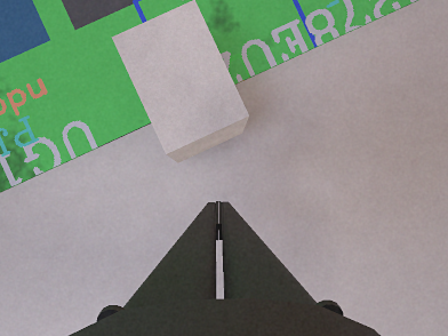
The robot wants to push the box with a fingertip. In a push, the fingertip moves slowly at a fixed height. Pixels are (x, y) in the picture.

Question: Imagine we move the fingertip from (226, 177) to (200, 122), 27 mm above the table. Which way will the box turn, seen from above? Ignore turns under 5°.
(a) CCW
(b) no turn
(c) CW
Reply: b

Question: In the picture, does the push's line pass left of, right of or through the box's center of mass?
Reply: Through it

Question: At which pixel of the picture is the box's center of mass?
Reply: (185, 91)
